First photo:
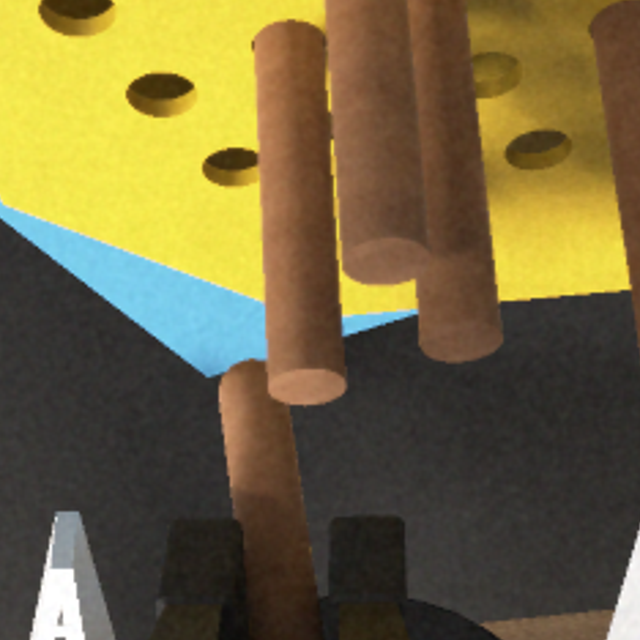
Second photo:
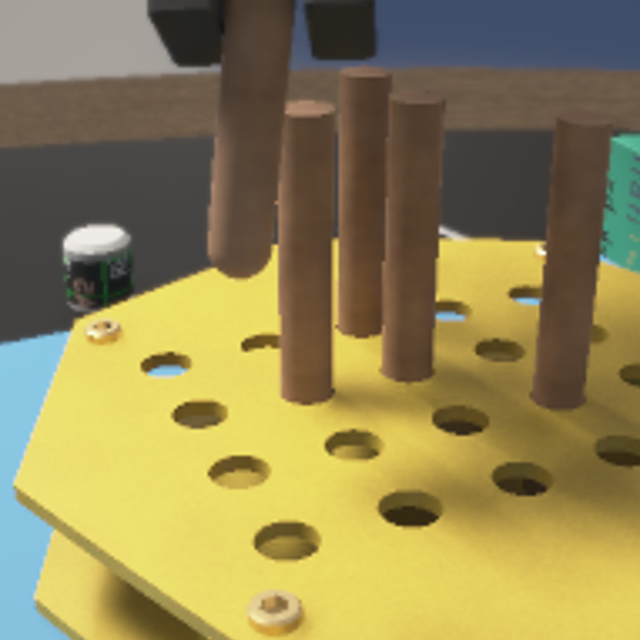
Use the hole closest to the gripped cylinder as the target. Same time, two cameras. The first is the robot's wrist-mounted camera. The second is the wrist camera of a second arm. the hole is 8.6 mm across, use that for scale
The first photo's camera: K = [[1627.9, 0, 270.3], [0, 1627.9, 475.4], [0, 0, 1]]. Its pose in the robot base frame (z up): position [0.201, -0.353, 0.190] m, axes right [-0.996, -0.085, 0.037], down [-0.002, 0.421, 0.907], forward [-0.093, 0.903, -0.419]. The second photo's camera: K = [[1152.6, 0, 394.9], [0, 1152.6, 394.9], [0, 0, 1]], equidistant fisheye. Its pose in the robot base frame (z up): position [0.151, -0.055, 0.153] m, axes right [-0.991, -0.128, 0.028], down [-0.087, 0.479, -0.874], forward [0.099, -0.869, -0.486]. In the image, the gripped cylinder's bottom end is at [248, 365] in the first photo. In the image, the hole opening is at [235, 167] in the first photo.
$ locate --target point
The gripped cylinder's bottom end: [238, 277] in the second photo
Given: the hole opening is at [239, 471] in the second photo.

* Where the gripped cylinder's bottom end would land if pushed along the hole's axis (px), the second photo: [245, 471]
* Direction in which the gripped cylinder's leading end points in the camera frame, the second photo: [-0.12, 0.90, 0.41]
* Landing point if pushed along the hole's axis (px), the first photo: [241, 167]
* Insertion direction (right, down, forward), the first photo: [-0.04, -0.91, 0.42]
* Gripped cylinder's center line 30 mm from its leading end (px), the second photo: [258, 36]
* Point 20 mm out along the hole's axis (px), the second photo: [233, 339]
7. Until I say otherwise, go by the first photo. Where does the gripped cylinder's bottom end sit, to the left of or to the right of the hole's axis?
Right
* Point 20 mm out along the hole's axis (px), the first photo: [239, 303]
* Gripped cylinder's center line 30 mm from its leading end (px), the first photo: [280, 590]
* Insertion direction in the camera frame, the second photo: [-0.03, 0.87, 0.49]
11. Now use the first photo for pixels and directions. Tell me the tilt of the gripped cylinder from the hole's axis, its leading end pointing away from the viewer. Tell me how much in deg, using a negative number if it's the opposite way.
5
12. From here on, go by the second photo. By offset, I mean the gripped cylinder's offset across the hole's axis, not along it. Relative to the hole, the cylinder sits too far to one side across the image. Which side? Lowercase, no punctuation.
right
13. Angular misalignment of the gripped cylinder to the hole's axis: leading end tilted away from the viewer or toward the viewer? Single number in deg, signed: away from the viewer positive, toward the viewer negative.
-4
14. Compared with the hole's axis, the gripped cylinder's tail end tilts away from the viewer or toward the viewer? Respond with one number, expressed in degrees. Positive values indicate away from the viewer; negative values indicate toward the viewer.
4
